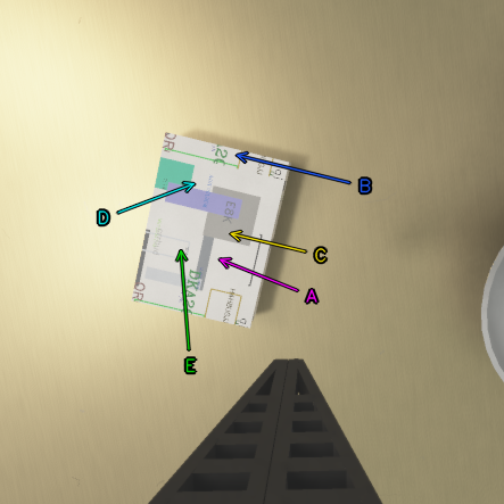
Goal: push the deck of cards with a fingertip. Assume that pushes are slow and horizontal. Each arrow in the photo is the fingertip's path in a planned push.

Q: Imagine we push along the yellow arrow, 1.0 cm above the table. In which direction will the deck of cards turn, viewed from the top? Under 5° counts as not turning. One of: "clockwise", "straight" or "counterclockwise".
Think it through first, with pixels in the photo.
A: The push goes from (305, 251) to (231, 233).
In the photo, it goes mostly left.
The center of mass is at (213, 229).
The push's line passes through the center of mass.
Pushing left, through the center of mass, slides it with almost no turn.
Answer: straight
